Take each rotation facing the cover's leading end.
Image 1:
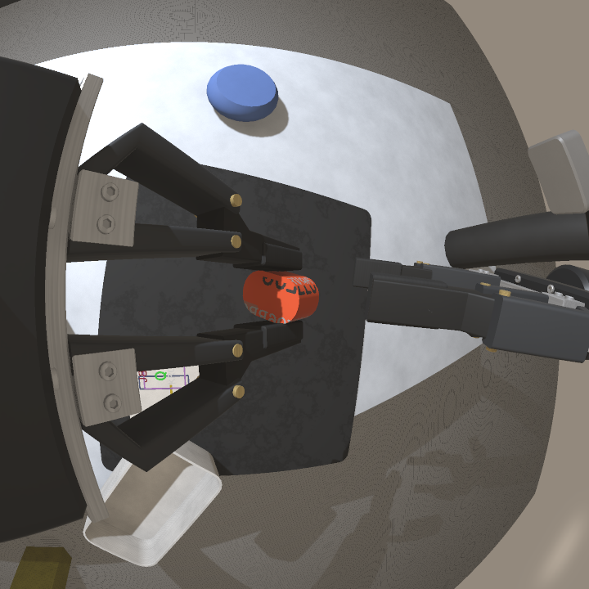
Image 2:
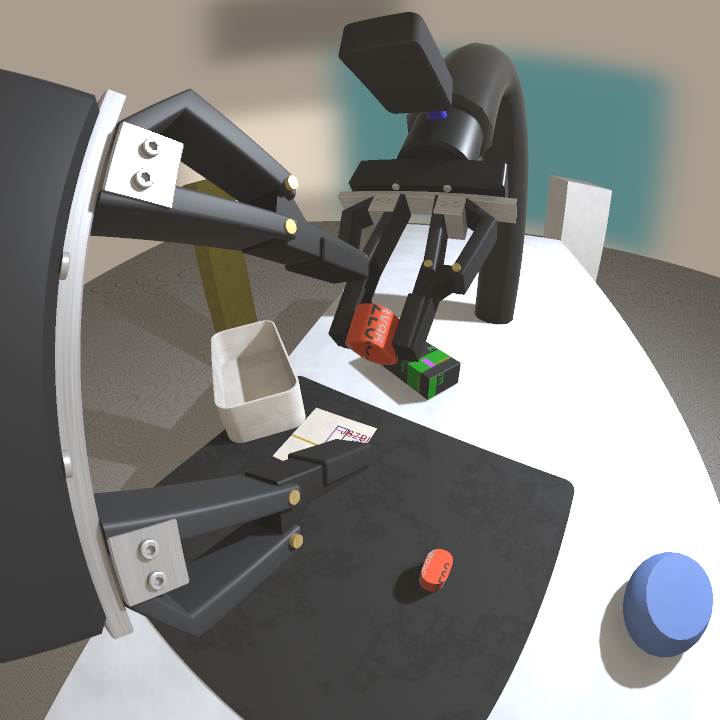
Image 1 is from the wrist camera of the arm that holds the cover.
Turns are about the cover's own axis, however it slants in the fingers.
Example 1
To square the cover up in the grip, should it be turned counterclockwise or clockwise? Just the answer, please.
Clockwise
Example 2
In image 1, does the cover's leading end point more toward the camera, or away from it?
Away
